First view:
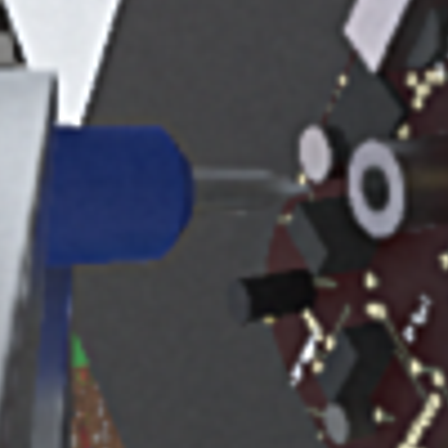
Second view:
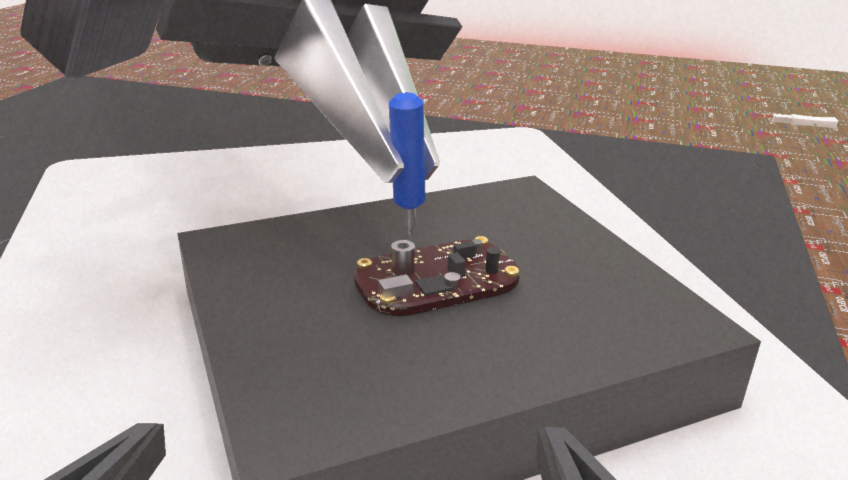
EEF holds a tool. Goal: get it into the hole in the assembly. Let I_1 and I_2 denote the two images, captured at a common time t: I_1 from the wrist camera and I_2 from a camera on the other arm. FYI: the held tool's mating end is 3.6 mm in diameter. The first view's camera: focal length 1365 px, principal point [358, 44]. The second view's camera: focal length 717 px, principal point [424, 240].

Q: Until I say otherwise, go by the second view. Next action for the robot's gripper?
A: Tilt the tool's back end 2 deg right and 5 deg away from the camera, pivoting on its tip. Move the tool 2.6 mm left and 1.7 mm away from the camera. Then slide it straight in.

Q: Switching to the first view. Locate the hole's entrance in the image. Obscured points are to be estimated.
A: [375, 188]

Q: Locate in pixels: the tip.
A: [309, 187]

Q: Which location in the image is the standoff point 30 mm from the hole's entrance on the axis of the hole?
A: [37, 234]

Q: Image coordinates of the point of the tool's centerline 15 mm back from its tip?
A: [148, 192]

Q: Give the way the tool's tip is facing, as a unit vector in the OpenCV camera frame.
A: [0.82, 0.04, 0.57]

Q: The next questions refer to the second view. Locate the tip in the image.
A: [410, 236]

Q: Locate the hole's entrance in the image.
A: [403, 245]

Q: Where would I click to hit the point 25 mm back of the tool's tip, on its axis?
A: [408, 170]

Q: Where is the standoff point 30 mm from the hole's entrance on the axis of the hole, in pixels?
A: [403, 165]

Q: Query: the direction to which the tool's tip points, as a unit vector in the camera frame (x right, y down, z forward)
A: [0.02, 0.84, 0.55]

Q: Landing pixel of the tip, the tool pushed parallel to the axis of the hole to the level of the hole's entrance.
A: [410, 248]

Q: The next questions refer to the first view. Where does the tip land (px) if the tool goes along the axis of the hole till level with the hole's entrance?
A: [354, 181]

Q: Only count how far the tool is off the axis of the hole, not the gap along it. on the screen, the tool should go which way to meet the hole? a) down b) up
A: a
